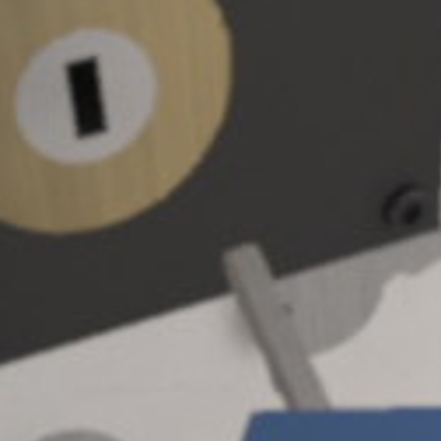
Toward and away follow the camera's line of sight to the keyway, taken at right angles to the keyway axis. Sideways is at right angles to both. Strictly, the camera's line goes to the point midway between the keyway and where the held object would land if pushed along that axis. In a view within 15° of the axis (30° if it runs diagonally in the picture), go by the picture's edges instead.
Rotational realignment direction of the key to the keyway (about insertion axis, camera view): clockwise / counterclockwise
clockwise
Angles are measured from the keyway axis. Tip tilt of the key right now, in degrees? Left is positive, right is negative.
-7°
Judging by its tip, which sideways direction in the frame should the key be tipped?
Left
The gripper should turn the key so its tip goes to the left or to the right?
So the tip goes to the left.
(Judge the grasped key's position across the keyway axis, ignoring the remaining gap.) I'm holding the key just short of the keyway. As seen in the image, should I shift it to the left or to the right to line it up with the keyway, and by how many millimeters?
To the left, 3.2 mm
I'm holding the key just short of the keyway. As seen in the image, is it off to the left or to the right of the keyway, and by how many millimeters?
To the right, 3.2 mm
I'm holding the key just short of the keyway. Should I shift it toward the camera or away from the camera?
I should shift it toward the camera.
